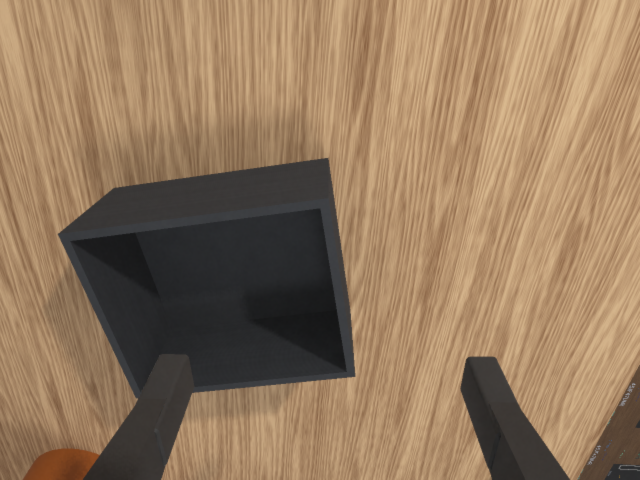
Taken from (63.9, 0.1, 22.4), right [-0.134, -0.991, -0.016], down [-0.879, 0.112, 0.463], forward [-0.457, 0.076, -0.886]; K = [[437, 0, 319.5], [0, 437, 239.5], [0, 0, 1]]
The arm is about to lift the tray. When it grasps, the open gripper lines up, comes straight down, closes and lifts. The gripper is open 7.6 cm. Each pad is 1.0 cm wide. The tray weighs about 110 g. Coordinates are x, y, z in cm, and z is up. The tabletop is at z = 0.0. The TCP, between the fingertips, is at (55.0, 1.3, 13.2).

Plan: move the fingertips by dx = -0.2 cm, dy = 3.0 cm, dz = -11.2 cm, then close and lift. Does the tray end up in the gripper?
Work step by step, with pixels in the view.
Open fingertips: (196, 220) and (343, 221)
Their height above the table: 2.1 cm
Way in: clear.
The fingers overlap it by 3.5 cm from their tips.
Width at the pads: 0.6 cm
Once gripped, the pads press on it head-on.
Weight: about 110 g
Center of mass: (233, 273), 6.2 cm horizontally from the middle of where it's gripped
The pads can hold that.
Answer: Yes
